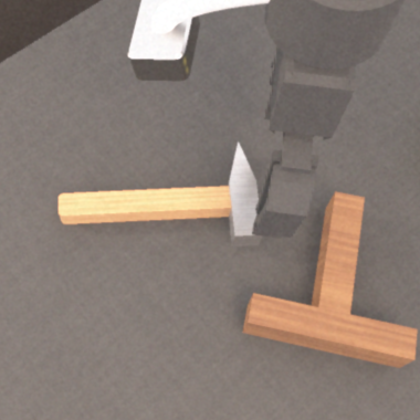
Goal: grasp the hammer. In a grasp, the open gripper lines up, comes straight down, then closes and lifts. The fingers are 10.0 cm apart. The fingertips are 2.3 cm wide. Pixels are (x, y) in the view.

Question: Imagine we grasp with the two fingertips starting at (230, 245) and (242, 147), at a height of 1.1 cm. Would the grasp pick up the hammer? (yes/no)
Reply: yes
